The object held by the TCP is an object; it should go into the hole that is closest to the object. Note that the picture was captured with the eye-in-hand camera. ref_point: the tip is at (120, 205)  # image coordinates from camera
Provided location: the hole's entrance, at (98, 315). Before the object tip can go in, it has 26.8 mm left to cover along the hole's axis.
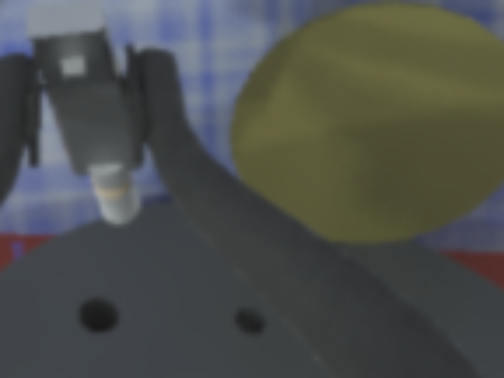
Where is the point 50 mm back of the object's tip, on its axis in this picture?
(77, 60)
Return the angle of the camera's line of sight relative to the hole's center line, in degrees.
40°
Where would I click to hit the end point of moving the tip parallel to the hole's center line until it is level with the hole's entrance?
(111, 314)
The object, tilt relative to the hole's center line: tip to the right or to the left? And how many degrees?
right, 9°
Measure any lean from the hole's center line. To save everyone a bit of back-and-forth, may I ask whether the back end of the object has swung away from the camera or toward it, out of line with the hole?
Toward
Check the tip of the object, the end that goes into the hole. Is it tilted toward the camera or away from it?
Away from it
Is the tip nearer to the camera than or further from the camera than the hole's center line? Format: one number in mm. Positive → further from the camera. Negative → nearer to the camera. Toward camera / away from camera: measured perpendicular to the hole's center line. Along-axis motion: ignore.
+0.4
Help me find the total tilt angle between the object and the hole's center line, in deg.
25°
